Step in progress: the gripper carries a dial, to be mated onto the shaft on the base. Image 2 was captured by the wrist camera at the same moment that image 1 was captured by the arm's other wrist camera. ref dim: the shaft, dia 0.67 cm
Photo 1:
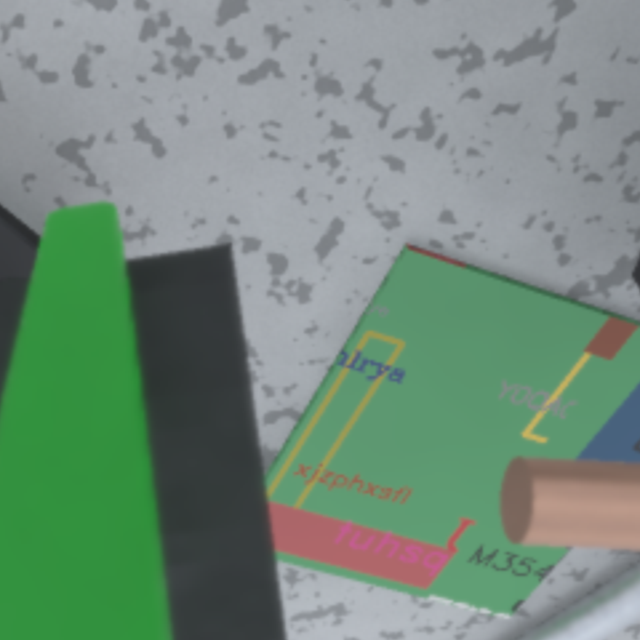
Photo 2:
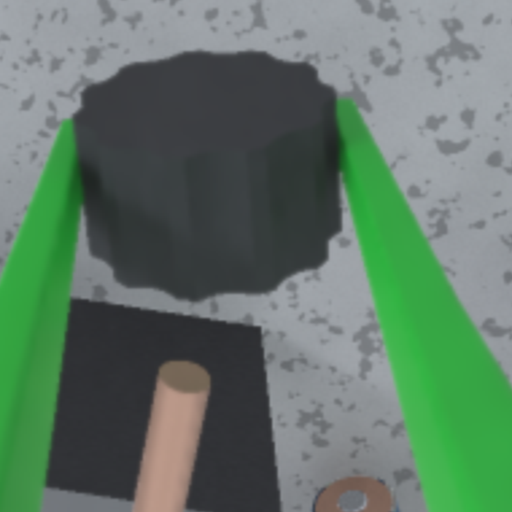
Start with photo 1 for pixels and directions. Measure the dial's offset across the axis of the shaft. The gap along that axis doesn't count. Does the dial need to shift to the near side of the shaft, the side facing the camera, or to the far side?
near
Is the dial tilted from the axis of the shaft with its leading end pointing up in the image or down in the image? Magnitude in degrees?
11° up
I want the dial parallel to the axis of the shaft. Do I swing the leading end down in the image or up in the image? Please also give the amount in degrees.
11° down
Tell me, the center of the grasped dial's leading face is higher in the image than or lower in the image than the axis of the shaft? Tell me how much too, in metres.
0.0031 m higher
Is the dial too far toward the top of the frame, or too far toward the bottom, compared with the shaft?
Too far toward the top
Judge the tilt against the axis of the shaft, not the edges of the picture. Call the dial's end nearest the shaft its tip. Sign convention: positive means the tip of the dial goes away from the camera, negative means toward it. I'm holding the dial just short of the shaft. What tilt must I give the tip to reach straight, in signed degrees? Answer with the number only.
10
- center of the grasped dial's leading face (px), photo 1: [260, 446]
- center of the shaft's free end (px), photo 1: [516, 500]
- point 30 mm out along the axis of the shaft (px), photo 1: [124, 480]
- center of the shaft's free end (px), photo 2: [184, 376]
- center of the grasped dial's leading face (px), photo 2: [213, 229]
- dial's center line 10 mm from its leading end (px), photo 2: [207, 158]
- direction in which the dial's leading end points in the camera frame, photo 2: [0.11, 0.94, 0.34]
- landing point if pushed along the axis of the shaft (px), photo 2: [188, 358]
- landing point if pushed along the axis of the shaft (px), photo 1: [504, 459]
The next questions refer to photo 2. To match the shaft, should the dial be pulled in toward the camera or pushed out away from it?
Pulled in
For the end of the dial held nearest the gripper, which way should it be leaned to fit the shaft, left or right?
right
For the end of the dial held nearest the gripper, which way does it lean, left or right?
left
